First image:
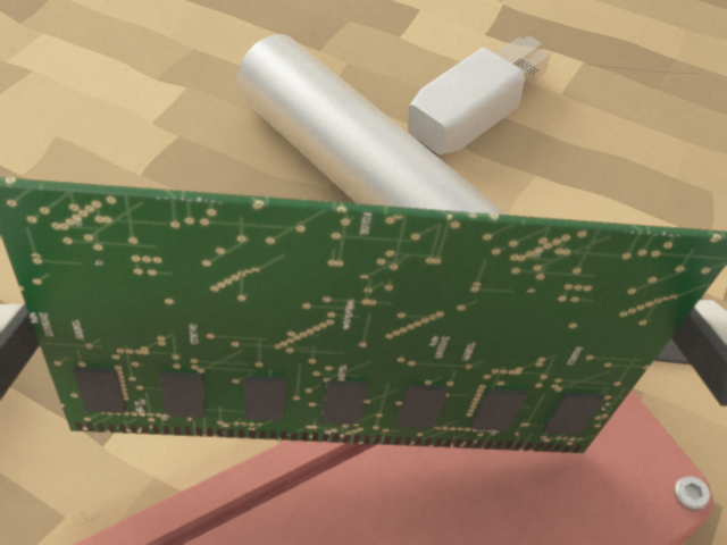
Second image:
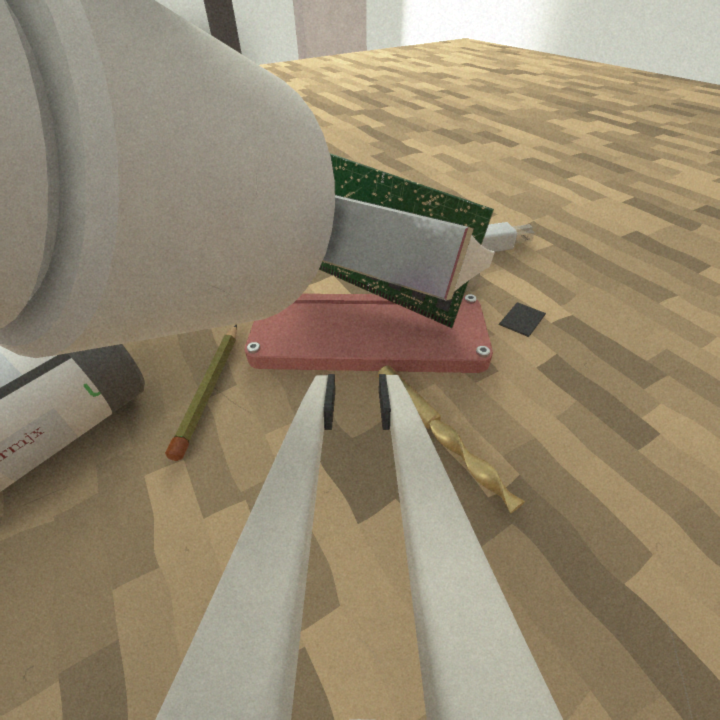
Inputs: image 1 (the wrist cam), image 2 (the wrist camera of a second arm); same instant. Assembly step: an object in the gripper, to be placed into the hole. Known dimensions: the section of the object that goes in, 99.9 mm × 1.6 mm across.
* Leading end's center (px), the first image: [335, 439]
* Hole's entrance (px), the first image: [337, 456]
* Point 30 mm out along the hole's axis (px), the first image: [334, 384]
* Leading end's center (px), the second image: [371, 292]
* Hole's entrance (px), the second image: [371, 302]
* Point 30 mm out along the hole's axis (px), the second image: [371, 256]
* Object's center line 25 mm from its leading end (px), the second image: [376, 253]
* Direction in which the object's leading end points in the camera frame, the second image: [-0.09, 0.68, 0.73]
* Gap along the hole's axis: 7 mm
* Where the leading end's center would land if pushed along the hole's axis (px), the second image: [371, 301]
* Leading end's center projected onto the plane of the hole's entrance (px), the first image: [336, 453]
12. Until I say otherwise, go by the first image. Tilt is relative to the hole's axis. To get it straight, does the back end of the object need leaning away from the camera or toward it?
Toward the camera
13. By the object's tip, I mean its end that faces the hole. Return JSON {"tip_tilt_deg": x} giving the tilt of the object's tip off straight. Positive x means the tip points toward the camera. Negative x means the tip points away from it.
{"tip_tilt_deg": 2}
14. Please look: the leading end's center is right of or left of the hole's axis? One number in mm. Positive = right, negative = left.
0
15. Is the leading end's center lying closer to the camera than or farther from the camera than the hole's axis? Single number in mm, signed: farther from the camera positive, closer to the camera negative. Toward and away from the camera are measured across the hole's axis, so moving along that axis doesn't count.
1
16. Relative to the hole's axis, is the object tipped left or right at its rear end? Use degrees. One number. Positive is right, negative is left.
7
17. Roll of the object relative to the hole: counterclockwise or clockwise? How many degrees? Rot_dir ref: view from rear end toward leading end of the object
28 degrees clockwise
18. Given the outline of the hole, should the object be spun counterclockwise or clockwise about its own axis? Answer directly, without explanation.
Counterclockwise
